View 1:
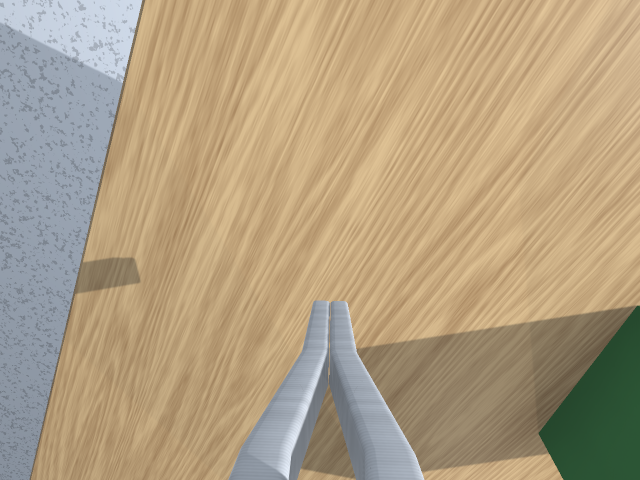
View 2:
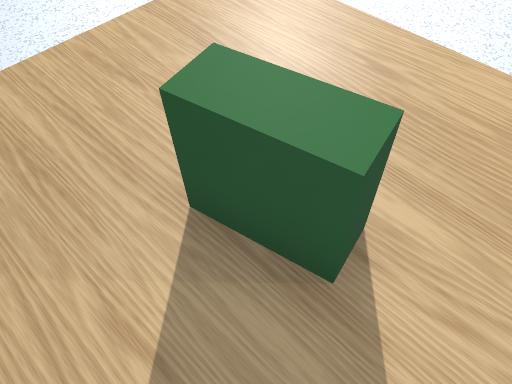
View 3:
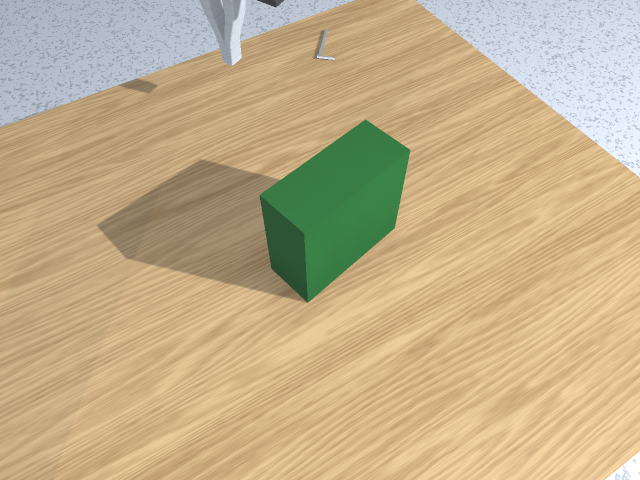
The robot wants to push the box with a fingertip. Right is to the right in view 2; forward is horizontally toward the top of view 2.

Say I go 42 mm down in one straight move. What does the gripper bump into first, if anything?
Nothing
